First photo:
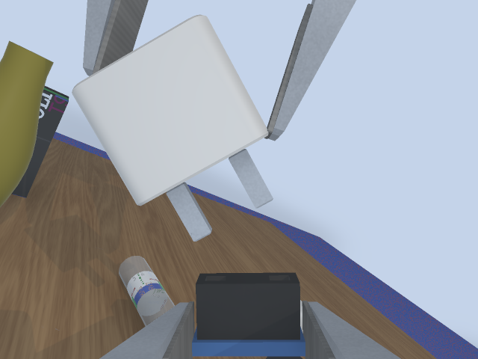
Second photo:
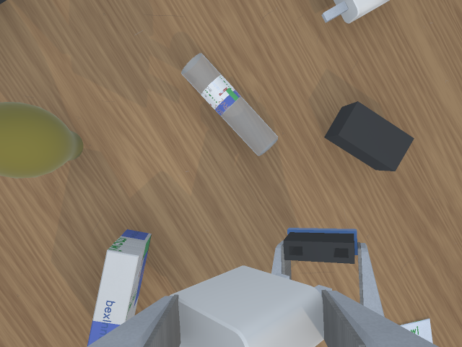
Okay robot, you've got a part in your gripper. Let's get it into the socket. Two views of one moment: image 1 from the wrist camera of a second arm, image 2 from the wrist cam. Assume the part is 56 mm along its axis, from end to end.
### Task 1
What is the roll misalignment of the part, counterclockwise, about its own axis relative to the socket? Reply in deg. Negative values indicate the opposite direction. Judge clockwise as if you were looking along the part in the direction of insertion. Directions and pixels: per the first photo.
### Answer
0.4

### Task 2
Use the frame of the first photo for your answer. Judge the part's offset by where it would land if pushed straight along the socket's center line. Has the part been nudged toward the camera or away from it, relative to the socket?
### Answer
Toward it

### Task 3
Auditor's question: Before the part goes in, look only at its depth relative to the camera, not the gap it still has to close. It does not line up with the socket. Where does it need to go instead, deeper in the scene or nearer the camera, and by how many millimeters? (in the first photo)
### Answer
Deeper in the scene, 8 mm

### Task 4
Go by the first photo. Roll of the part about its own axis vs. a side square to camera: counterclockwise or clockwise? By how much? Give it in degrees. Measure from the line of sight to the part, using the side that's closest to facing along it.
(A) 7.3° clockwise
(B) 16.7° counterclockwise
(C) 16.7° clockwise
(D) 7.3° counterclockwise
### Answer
A

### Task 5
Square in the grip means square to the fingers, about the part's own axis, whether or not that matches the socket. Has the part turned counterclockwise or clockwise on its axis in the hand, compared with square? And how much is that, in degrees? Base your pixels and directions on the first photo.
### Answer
Counterclockwise, 2.8°

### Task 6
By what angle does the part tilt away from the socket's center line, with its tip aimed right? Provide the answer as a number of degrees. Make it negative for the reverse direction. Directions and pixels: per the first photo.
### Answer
27.9

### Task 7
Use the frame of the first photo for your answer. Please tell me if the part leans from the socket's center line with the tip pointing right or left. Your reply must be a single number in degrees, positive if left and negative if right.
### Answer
-27.9

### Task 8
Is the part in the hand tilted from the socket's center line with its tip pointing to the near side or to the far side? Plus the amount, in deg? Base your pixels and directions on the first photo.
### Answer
Far side, 1.5°

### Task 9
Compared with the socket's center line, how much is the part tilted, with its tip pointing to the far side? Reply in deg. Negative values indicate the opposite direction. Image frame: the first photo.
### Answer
1.5
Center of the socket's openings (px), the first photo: (247, 278)
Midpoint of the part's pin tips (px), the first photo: (234, 220)
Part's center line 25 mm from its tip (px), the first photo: (195, 150)
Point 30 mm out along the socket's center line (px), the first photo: (246, 191)
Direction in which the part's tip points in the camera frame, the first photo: [0.48, 0.87, 0.08]
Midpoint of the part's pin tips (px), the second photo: (304, 284)
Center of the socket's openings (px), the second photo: (317, 251)
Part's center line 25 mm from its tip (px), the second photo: (266, 305)
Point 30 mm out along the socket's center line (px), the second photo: (310, 272)
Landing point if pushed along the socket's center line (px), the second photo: (310, 267)
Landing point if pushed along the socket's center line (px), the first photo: (235, 287)

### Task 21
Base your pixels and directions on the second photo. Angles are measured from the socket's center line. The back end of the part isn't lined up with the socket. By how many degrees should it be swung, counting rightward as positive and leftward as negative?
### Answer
+25.0°
